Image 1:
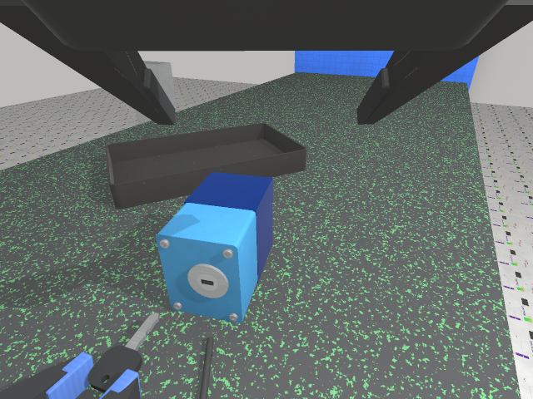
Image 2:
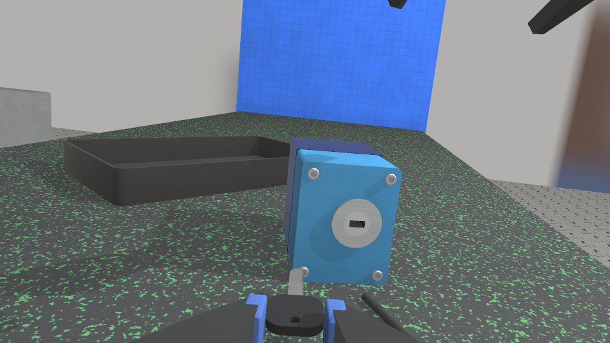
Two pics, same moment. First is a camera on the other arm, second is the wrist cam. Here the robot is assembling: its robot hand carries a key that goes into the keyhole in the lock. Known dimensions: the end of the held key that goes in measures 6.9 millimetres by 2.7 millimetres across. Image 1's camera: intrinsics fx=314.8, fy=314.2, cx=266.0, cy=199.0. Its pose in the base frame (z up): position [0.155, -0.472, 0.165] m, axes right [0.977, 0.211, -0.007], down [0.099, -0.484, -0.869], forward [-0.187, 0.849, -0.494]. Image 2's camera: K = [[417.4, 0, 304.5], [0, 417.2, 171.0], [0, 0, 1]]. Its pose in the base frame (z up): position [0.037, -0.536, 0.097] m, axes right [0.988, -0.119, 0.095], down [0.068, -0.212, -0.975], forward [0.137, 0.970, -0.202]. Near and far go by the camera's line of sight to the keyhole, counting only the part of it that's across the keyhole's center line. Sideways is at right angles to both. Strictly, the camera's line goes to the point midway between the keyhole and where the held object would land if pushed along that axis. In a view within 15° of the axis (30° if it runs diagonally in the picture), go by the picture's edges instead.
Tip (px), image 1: [157, 314]
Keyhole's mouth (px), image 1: [207, 282]
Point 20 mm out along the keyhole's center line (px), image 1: [192, 309]
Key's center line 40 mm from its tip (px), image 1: [108, 377]
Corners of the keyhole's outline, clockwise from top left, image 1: [201, 279], [213, 281], [213, 285], [201, 283]
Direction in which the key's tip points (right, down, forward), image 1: [0.33, -0.50, 0.80]
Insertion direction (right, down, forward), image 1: [0.24, -0.48, 0.84]
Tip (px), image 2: [297, 271]
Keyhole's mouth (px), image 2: [357, 224]
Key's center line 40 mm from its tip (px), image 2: [294, 321]
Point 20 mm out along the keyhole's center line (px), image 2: [366, 239]
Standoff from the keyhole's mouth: 12.9 mm
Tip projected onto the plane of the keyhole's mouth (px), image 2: [295, 259]
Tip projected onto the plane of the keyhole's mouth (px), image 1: [168, 298]
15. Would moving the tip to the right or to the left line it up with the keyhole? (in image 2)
Right
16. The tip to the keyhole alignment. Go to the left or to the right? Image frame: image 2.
Right
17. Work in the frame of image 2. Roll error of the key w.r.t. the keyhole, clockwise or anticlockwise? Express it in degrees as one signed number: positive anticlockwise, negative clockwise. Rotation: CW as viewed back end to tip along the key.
2
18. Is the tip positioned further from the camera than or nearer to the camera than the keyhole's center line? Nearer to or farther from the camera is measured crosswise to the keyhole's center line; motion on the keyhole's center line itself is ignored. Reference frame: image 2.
Further
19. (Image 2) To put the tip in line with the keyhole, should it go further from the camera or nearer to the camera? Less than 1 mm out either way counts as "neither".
Nearer
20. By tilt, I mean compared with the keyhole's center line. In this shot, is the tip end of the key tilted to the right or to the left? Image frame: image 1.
It's tilted to the right.
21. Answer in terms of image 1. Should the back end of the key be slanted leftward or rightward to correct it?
It should be slanted rightward.
